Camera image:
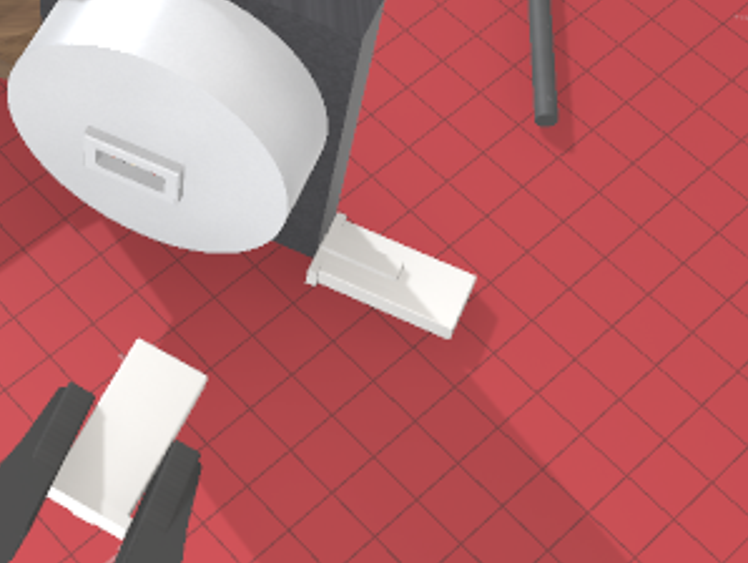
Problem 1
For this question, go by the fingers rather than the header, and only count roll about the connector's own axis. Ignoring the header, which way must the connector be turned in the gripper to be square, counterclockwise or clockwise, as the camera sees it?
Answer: It must be turned clockwise in the gripper.
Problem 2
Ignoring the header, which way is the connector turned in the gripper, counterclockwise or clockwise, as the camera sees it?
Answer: It's turned counterclockwise in the gripper.
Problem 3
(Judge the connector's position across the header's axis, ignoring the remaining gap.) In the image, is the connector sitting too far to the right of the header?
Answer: Yes
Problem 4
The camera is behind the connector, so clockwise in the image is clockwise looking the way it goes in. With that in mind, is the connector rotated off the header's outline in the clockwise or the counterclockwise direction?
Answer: It's rotated off in the clockwise direction.
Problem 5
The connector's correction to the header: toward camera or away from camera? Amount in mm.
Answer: Away from camera, 5.3 mm.
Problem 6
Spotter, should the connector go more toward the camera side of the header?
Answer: No
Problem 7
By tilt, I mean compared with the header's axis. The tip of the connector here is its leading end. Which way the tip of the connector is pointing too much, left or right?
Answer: It points too much to the right.
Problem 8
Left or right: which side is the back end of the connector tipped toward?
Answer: Left
